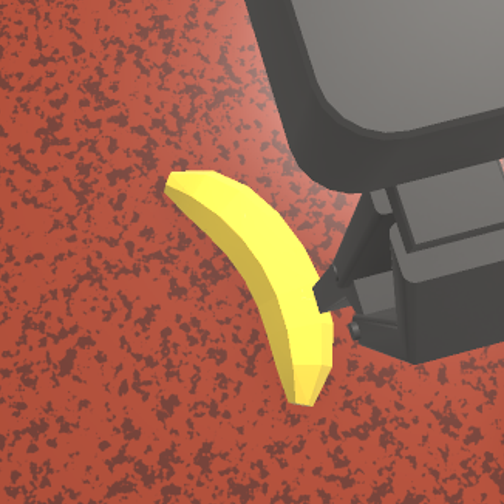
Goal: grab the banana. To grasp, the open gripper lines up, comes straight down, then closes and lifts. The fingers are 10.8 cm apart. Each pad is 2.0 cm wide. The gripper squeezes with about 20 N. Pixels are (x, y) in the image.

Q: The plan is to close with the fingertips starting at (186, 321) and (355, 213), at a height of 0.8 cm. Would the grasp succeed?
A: Yes.
